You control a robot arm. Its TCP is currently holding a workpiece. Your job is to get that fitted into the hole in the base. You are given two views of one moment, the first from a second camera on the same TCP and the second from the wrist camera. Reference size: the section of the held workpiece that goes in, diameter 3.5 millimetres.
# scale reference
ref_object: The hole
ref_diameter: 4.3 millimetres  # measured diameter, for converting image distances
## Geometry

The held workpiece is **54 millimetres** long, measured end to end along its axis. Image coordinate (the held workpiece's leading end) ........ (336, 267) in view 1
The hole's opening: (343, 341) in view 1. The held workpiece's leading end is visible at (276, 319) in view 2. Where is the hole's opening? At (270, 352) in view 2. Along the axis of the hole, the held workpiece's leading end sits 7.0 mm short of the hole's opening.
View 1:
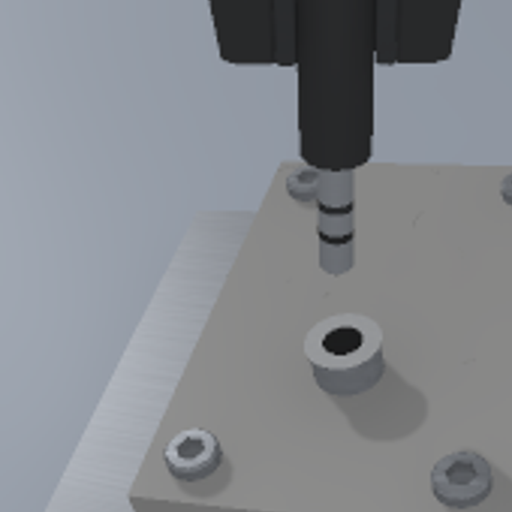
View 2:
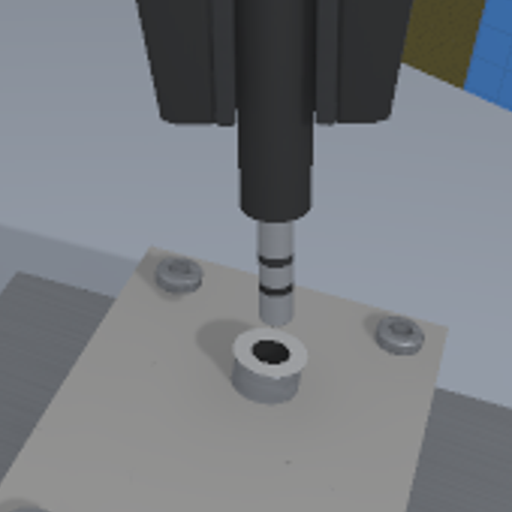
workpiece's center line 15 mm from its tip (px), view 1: (335, 141)
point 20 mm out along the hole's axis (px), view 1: (309, 184)
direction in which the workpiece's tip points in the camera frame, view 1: [0.01, 0.75, 0.67]
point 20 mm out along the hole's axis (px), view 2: (300, 194)
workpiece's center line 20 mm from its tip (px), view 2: (275, 148)
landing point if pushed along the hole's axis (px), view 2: (266, 371)
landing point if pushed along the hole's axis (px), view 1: (347, 317)
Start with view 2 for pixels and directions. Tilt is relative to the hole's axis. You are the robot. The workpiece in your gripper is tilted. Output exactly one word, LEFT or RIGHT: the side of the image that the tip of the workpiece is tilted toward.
RIGHT
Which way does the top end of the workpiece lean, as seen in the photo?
Left
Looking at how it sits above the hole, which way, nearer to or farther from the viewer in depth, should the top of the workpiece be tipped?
Away from the viewer
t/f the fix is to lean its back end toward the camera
false
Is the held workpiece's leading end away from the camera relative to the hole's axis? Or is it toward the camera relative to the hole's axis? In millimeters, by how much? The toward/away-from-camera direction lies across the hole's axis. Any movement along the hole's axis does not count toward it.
3.5 mm toward
